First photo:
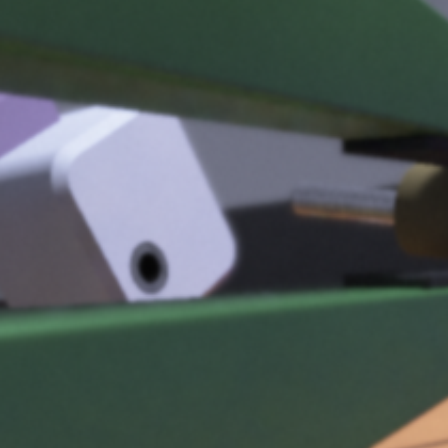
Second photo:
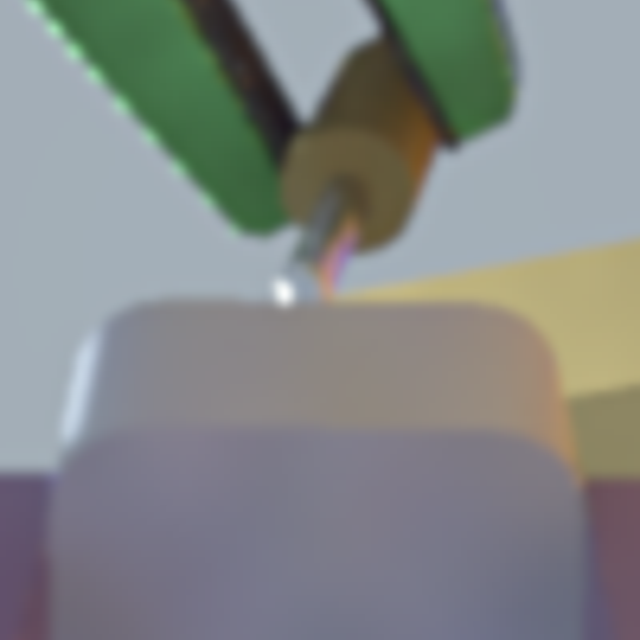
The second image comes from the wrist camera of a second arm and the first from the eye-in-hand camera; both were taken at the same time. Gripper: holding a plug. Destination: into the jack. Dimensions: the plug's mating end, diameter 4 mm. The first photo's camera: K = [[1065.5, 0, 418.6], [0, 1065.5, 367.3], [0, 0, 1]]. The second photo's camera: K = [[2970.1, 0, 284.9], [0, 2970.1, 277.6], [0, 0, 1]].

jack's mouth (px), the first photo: x=149, y=268
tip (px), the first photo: x=296, y=197
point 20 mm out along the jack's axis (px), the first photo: x=258, y=253
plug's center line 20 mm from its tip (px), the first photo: x=431, y=211
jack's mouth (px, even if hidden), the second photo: x=396, y=405
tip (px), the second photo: x=304, y=290
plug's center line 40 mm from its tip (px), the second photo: x=394, y=91
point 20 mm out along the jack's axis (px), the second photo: x=390, y=298
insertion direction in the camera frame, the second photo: [-0.01, 0.34, -0.94]
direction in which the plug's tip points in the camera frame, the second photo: [-0.20, 0.42, -0.89]
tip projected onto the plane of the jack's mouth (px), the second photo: x=301, y=438
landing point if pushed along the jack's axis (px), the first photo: x=139, y=222
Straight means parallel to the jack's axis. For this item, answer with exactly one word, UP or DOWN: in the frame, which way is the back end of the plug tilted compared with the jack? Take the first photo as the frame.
DOWN
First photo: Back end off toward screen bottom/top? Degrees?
Toward screen bottom, 11.8°
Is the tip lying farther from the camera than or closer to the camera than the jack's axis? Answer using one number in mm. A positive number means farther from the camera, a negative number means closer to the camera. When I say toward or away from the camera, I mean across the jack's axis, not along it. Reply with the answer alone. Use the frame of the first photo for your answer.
-0.2
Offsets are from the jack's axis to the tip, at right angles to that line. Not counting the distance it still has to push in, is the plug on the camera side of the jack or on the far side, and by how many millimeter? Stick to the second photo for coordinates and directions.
On the far side, 2.2 mm.
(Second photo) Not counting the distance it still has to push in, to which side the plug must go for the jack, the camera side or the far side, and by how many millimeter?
To the camera side, 2.2 mm.
